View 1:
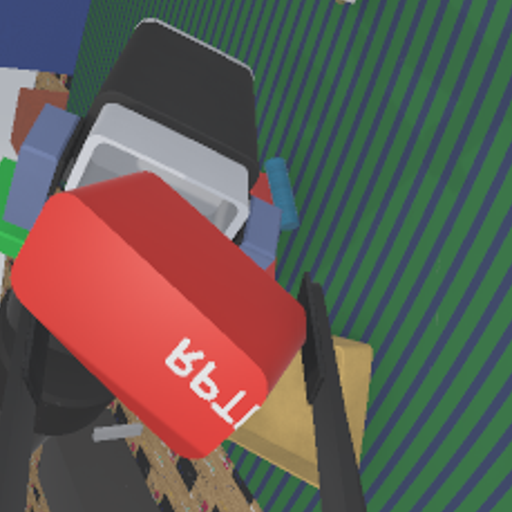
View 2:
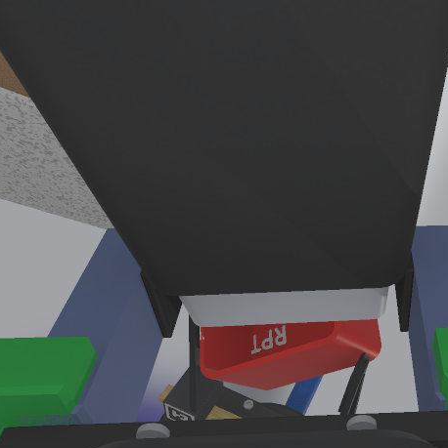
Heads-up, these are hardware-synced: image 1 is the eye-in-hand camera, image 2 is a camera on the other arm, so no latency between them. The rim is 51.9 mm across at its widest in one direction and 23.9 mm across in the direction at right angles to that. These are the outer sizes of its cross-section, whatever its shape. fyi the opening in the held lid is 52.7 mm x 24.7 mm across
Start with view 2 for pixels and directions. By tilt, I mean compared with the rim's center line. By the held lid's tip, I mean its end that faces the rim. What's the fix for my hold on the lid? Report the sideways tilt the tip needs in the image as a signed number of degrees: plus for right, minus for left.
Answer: 28.9°

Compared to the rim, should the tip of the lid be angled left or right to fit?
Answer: Right.

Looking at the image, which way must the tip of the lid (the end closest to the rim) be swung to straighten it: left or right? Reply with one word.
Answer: right

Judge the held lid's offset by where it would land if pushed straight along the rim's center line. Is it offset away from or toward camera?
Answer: Away

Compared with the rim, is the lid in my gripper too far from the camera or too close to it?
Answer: It's too far from the camera.

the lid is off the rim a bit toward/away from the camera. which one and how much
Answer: away, 9.5 mm

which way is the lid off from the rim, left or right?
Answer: left
